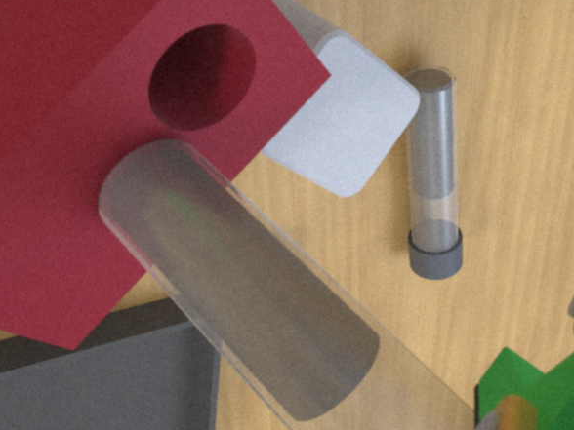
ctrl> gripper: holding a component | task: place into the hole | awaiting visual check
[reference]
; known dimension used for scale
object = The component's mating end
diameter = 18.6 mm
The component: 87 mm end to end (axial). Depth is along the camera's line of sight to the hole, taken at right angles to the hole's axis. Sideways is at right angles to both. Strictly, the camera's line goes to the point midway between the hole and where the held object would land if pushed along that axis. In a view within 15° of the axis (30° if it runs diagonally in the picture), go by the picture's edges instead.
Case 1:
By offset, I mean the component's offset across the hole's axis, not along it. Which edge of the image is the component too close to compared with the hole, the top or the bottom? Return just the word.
bottom

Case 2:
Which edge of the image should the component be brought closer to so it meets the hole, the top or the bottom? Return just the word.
top
